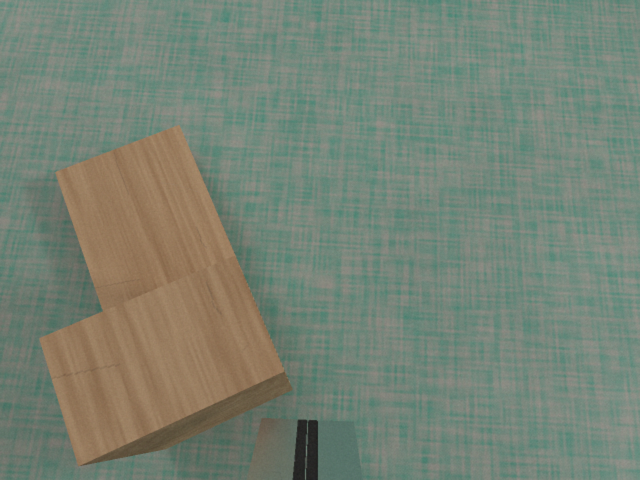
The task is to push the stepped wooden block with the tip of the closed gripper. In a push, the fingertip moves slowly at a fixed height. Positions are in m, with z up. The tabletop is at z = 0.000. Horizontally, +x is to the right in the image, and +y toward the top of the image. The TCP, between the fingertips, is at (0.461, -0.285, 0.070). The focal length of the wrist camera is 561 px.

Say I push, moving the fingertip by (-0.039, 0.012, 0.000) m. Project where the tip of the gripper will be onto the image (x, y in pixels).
(127, 403)

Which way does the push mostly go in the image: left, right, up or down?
left

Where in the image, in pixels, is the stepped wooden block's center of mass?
(178, 315)

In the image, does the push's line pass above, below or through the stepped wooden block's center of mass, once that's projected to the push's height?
Below it

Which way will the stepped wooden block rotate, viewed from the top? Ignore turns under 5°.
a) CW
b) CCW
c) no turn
a
